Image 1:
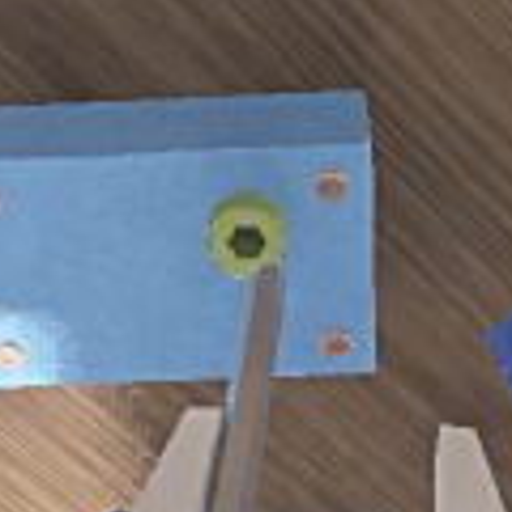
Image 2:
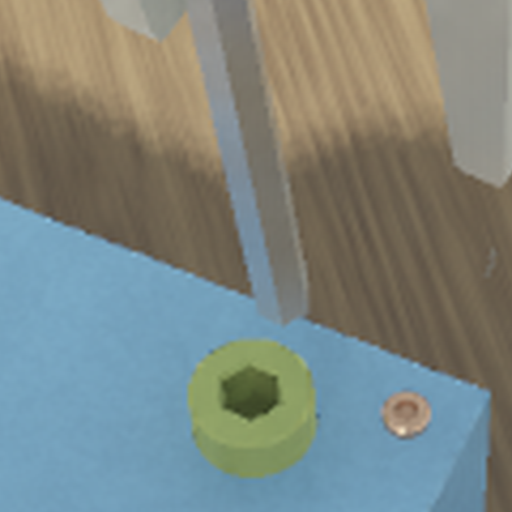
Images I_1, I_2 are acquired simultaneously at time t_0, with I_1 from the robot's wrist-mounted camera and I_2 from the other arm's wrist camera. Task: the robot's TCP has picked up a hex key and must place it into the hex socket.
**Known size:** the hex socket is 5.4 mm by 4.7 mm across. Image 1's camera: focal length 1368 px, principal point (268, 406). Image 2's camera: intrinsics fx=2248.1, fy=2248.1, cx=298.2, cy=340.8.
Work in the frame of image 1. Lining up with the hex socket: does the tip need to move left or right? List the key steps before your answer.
Tip at (269, 277), hex socket at (247, 243)
Gap along the axis ≈ 14.3 mm
Pushed straight in, it lands at (271, 234)
Its miss has a component of 24.3 px right
Scale that way ≈ 7.5 px/mm
Offset = 24.3 / 7.5 = 3.2 mm
Final answer: left
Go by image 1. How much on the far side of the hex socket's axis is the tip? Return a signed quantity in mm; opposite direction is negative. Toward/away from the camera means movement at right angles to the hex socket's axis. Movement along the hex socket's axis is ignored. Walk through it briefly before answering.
Image 1: tip at (269, 277), hex socket at (247, 243)
Image 2: tip at (284, 303), hex socket at (250, 390)
Let g be the gap along the axis, d the offset away from image 1's camera, and s the offset to the right in image 1
s ≈ 3.2 mm
In image 1 it looks 4.0 mm out along the axis: 0.38 g + 0.93 d - 0.02 s = 4.0
In image 2 it looks 6.4 mm out along the axis: 0.51 g - 0.66 d - 0.55 s = 6.4
Solving: g = 14.2 mm, d = -1.4 mm
Final answer: -1.4
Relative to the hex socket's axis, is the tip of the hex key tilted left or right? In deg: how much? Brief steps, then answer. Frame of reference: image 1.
Tip at (269, 277)
30 mm back along its center line: (248, 399)
If it were straight, that would be at (264, 391)
The difference has a component of 15.6 px left
At about 9.52 px/mm, that's 15.6 / 9.52 = 1.6 mm
Its tail end leans asin(1.6 / 30) = 3° that way, so its tip points right
Final answer: right, 3 deg
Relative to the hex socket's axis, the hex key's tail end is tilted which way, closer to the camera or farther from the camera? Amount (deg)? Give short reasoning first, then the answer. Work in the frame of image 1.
If it were straight, the hex key would be seen about 24° from end-on
It's seen about 26° from end-on
Its tail end leans 26 - 24 = 2° farther from the camera, so its tip points closer to the camera
Final answer: farther, 2 deg
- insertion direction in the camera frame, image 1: [0.02, -0.48, 0.87]
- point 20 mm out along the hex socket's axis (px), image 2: (234, 258)
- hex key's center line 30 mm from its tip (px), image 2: (232, 64)
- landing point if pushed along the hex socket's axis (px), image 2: (292, 395)
